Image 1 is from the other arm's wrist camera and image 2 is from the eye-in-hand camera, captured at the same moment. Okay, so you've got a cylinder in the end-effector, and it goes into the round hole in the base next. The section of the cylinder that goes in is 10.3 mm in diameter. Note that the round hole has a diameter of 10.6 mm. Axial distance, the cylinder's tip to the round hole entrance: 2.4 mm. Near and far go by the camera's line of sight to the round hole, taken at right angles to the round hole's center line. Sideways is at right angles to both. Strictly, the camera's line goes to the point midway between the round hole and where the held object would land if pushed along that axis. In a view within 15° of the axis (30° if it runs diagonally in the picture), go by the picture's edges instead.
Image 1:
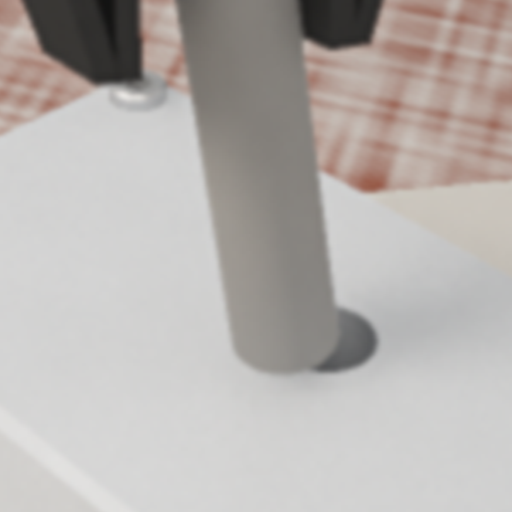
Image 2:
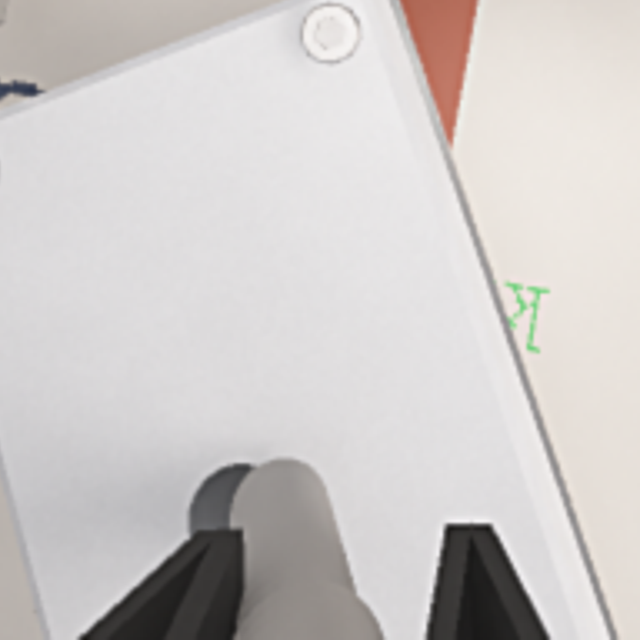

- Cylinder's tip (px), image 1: (284, 335)
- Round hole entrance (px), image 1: (323, 337)
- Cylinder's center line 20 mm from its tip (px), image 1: (261, 173)
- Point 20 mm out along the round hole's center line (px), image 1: (332, 165)
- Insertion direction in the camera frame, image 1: [0.01, 0.89, 0.45]
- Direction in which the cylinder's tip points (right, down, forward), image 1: [0.16, 0.84, 0.52]
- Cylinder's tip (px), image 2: (280, 512)
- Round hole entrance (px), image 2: (237, 518)
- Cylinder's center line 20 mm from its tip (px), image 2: (289, 567)
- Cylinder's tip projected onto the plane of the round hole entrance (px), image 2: (283, 505)
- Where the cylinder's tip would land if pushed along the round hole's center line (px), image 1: (284, 355)
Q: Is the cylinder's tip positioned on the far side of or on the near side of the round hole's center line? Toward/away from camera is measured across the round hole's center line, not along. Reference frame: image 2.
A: Near side
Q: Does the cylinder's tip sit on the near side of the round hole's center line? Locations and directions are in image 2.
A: Yes
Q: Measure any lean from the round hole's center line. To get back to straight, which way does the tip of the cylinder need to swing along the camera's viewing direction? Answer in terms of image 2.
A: Toward the camera
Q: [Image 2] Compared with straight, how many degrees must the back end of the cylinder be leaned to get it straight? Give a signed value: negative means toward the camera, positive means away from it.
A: +6°
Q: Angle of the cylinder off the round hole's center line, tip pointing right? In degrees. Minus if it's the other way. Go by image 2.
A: -8
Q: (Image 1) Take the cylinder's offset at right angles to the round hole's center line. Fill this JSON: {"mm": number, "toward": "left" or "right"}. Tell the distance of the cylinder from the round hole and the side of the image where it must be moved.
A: {"mm": 3.7, "toward": "right"}
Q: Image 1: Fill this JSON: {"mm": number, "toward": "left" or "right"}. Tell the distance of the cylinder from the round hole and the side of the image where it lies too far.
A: {"mm": 3.7, "toward": "left"}
